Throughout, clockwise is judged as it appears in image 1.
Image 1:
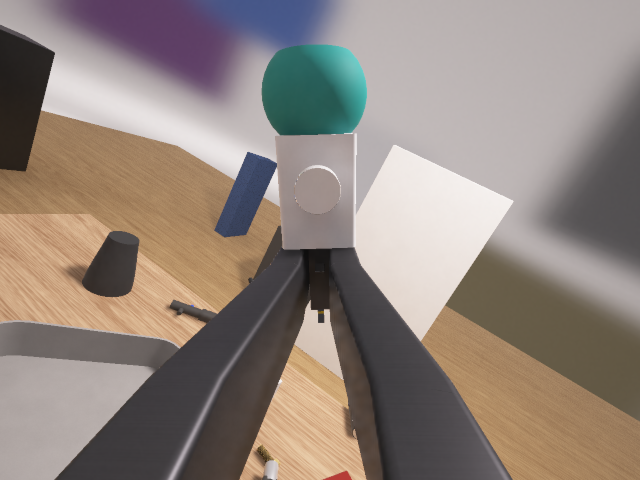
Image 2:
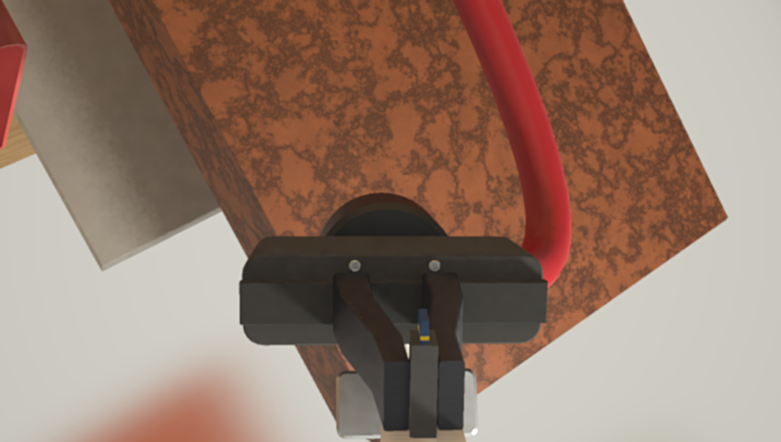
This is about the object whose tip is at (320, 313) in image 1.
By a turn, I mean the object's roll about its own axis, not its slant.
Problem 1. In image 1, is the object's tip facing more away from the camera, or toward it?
away
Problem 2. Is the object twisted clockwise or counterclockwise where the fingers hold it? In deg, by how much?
counterclockwise, 4°
